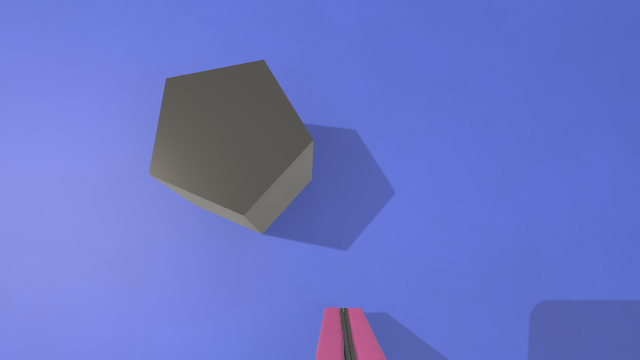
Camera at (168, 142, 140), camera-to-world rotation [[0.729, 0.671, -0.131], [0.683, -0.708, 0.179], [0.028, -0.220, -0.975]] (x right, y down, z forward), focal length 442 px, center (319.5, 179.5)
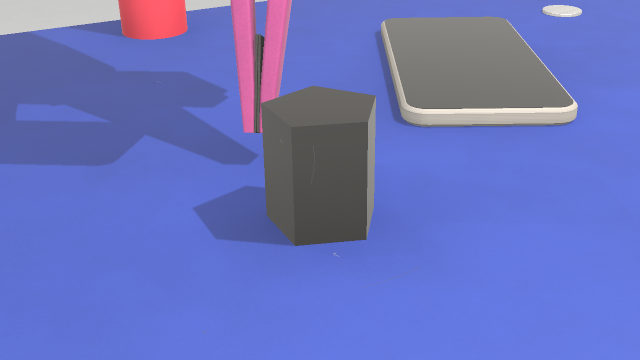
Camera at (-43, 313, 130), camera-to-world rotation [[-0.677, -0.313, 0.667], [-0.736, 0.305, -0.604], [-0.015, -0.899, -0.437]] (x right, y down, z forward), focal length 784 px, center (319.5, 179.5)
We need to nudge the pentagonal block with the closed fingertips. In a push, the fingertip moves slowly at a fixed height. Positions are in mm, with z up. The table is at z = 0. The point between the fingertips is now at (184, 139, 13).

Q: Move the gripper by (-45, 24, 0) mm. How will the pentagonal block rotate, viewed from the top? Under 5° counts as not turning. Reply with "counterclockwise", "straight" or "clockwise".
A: counterclockwise
